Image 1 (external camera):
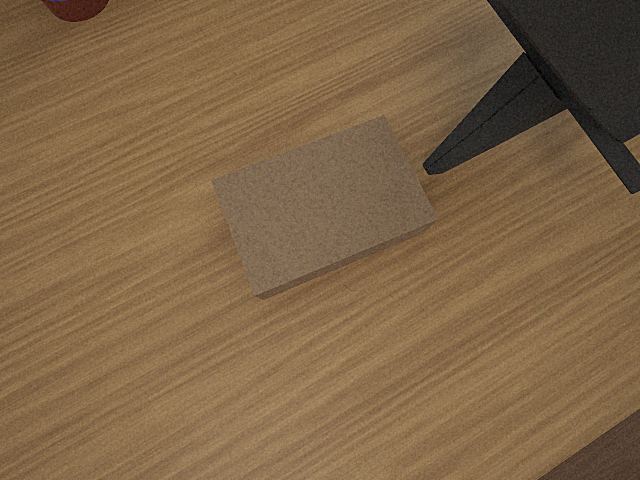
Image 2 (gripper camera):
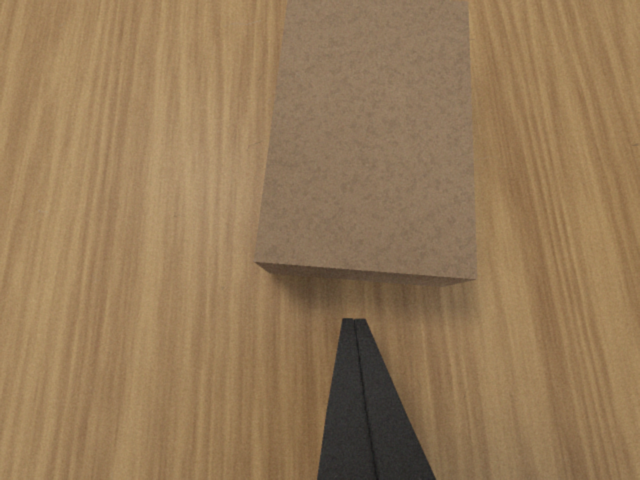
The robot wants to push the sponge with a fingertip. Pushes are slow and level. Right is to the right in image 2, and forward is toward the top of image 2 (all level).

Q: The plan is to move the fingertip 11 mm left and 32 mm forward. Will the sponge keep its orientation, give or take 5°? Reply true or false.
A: false
